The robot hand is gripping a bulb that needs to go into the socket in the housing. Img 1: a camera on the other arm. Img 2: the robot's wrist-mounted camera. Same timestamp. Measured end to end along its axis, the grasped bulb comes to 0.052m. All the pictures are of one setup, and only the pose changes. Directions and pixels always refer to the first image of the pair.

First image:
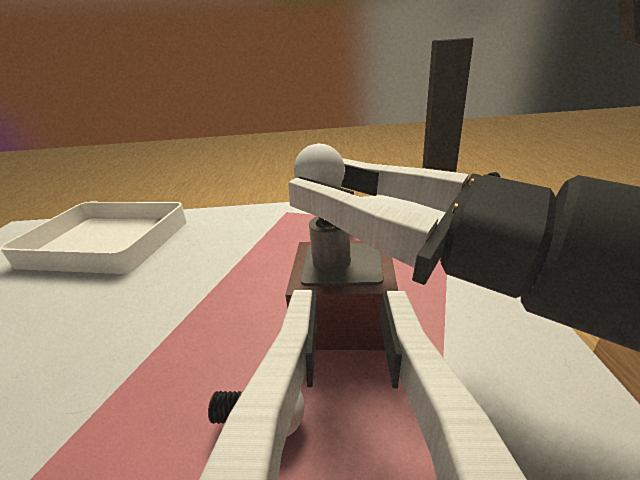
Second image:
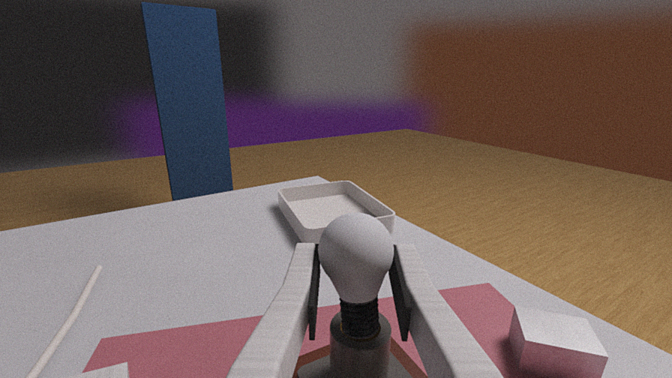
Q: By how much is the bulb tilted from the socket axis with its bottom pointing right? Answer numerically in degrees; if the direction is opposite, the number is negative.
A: 9
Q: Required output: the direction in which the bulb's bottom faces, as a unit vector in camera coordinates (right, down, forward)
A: [0.22, 0.85, 0.49]

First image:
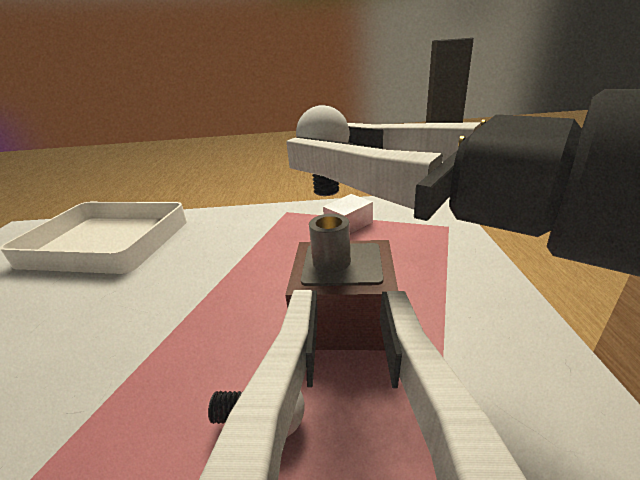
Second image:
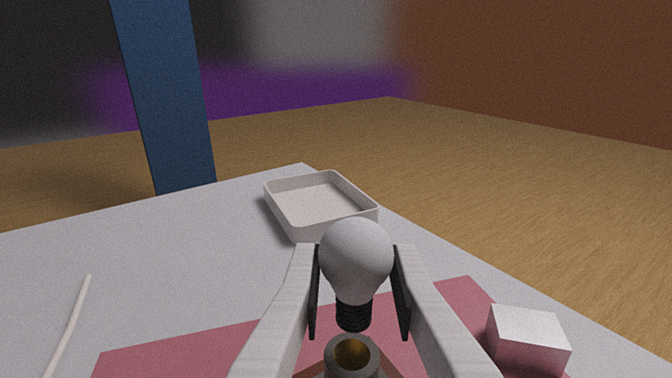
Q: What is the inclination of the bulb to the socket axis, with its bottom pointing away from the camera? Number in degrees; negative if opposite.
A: 0
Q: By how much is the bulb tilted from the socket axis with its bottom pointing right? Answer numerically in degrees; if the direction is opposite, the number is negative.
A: 0
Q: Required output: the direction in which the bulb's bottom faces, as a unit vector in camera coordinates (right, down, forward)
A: [0.06, 0.86, 0.50]

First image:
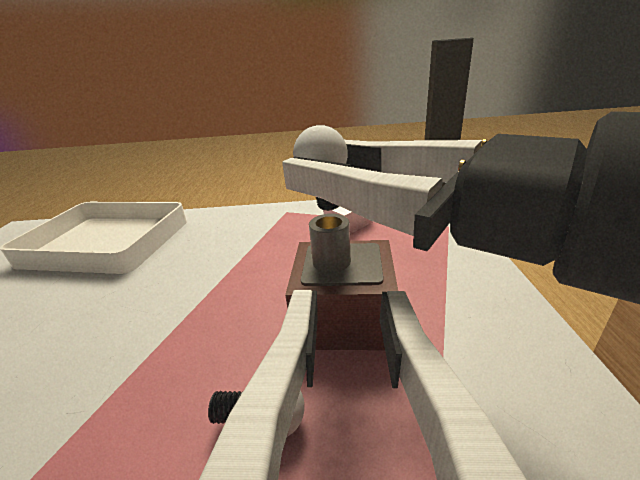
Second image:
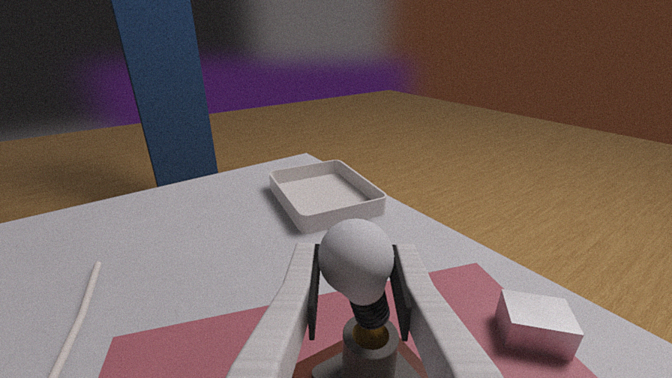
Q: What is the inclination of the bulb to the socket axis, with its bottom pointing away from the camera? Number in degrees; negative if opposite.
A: 14
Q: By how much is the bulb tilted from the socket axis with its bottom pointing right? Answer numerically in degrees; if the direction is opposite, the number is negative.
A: 6
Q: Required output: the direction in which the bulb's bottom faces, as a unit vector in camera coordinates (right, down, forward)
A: [0.15, 0.71, 0.69]
